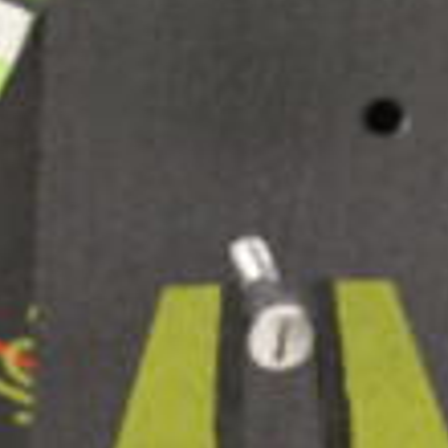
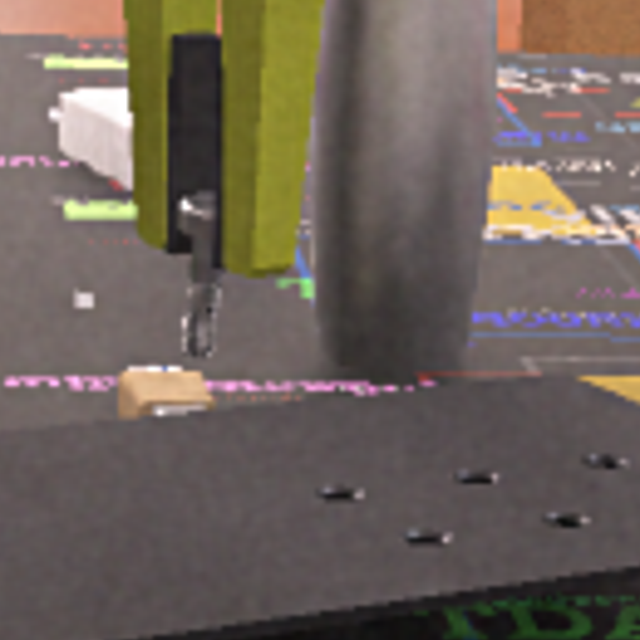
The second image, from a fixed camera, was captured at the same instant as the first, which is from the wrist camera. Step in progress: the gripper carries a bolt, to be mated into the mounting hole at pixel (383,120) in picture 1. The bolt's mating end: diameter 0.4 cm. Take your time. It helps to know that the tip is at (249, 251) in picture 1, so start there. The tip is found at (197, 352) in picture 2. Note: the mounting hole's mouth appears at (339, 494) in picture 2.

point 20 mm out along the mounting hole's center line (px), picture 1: (399, 184)
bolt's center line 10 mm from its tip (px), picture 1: (264, 293)
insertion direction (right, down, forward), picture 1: [-0.02, -0.41, 0.91]
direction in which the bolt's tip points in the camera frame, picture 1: [-0.19, -0.44, 0.88]
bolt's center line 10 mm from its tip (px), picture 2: (205, 278)
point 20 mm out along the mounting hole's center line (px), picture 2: (345, 338)
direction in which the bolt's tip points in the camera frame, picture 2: [-0.15, 0.88, 0.46]
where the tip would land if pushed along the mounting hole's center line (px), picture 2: (193, 472)
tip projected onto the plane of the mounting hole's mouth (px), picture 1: (249, 197)
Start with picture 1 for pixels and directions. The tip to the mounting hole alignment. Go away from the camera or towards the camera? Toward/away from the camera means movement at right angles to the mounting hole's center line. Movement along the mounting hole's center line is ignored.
towards
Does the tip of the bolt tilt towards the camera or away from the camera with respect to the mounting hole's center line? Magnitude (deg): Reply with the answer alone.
3 degrees towards
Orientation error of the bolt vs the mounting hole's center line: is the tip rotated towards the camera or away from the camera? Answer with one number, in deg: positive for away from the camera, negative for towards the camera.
-3
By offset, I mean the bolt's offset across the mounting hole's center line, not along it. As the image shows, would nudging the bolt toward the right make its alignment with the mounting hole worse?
No
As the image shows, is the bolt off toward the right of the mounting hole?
No
